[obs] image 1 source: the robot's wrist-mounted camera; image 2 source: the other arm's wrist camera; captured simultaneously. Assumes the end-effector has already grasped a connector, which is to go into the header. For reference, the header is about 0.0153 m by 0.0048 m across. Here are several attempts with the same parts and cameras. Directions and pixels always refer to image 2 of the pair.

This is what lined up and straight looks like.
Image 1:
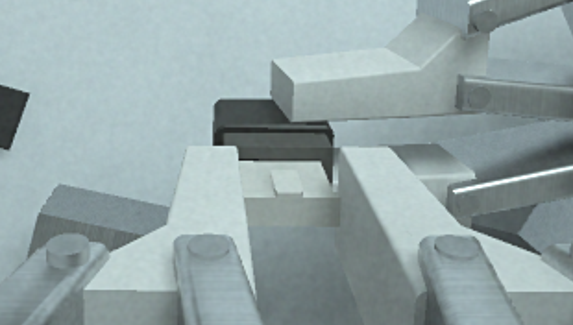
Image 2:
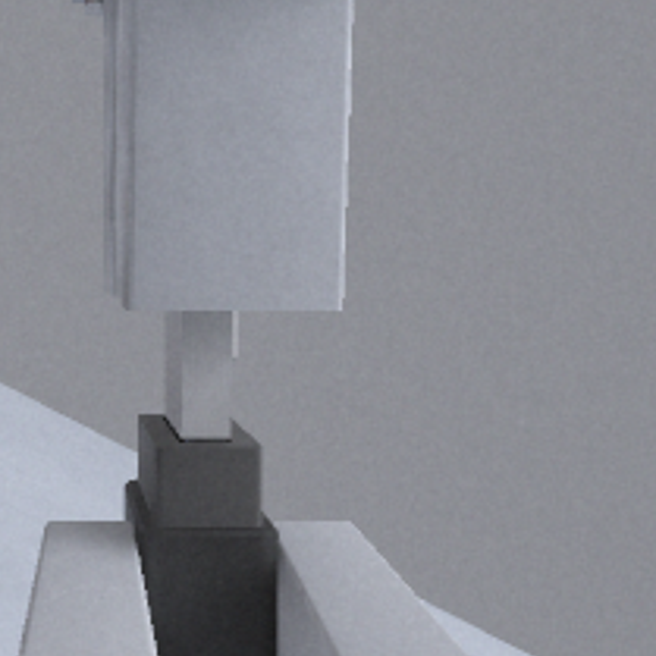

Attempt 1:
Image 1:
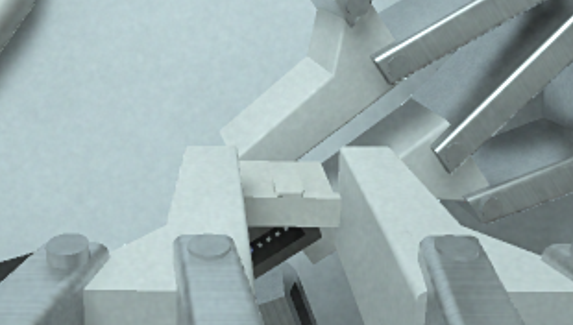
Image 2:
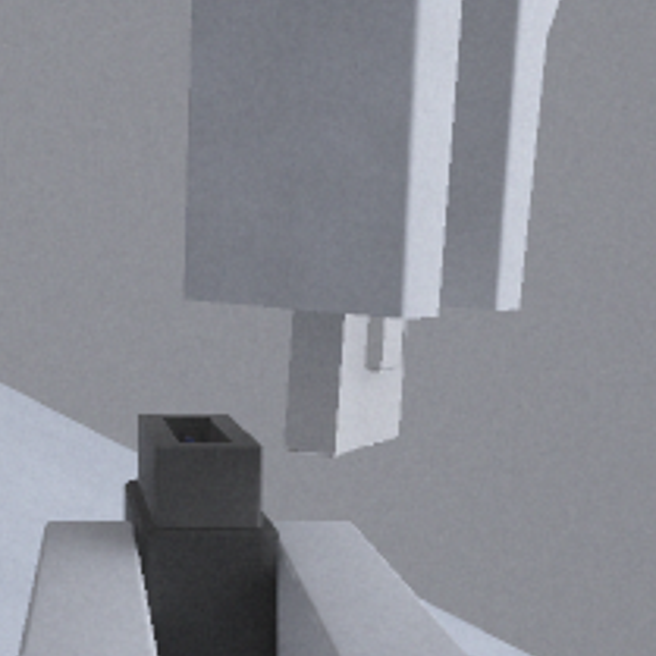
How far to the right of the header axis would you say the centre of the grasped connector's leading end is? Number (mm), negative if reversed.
13

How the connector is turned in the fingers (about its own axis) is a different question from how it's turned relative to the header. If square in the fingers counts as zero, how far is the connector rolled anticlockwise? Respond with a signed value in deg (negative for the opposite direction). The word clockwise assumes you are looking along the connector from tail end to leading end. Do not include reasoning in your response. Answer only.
-0.6

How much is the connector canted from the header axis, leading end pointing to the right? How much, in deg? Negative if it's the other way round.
-3.2
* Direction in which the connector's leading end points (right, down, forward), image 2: [-0.05, 1.00, 0.07]
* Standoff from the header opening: 0 mm

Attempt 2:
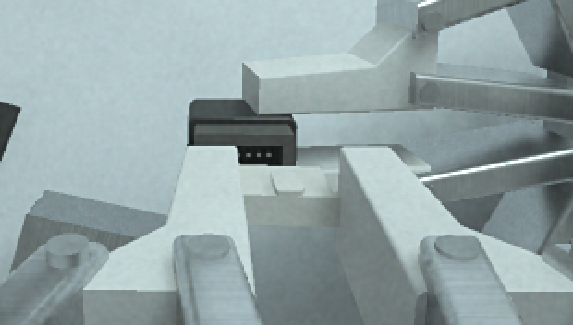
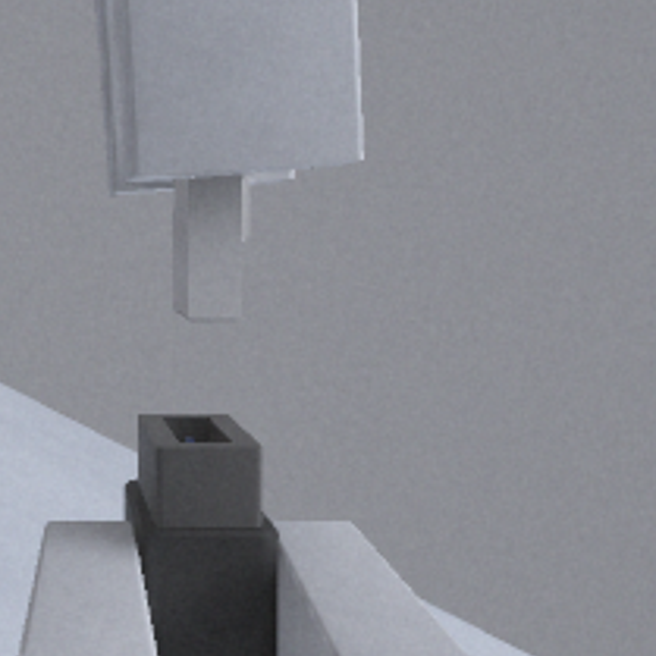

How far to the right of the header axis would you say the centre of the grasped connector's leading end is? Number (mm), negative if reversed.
1

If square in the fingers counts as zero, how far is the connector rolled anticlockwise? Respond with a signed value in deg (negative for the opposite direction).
-1.3

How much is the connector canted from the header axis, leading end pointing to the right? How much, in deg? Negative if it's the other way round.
0.0
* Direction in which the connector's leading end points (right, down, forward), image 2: [0.00, 1.00, 0.06]
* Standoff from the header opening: 11 mm

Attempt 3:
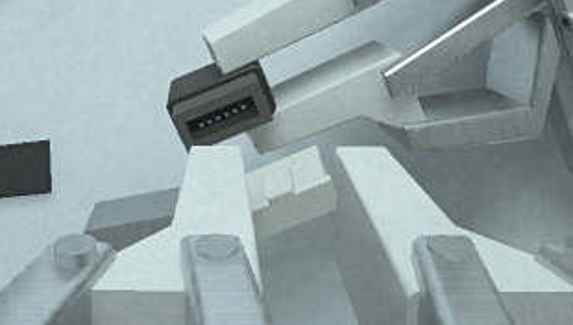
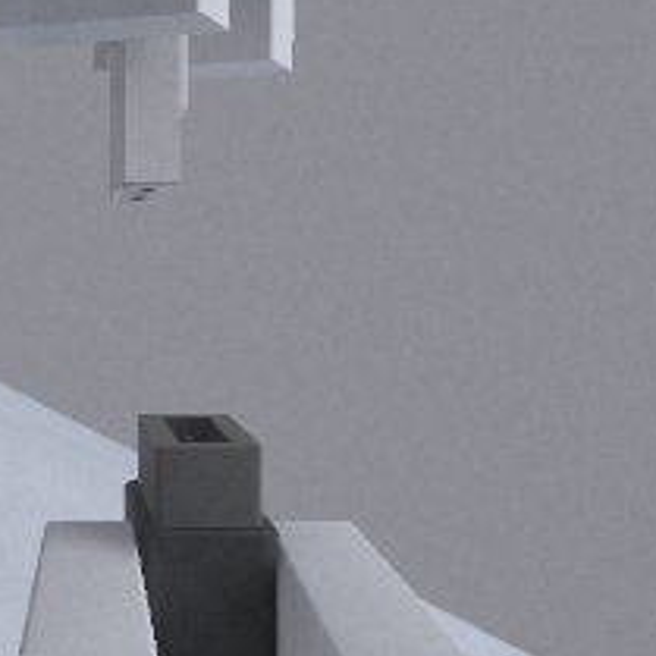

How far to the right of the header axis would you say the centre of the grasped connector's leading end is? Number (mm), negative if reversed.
-5

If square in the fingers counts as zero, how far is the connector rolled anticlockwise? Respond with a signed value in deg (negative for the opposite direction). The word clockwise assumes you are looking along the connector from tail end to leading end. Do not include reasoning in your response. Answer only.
26.0

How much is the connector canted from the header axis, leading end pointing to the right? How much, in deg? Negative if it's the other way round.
0.5
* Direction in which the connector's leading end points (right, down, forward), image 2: [0.00, 1.00, 0.00]
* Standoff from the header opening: 22 mm

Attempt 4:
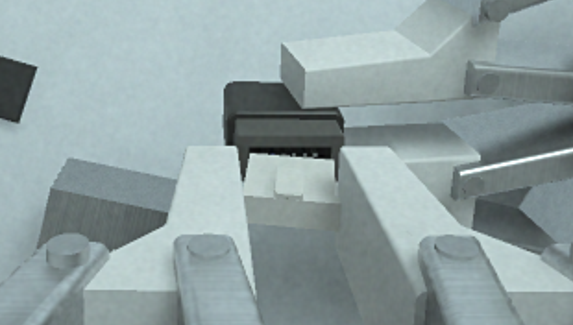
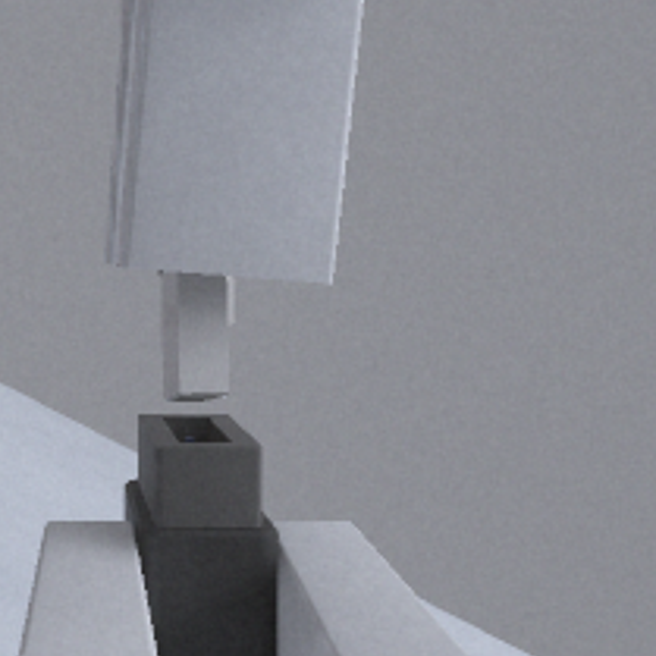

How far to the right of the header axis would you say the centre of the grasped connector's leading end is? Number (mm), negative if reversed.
0

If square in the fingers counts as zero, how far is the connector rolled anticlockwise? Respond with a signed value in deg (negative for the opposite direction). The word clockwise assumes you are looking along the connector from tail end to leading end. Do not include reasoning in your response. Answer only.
0.0

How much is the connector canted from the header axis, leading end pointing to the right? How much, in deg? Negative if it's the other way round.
1.8
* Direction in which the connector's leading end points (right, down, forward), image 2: [0.01, 0.99, -0.11]
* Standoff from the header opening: 3 mm
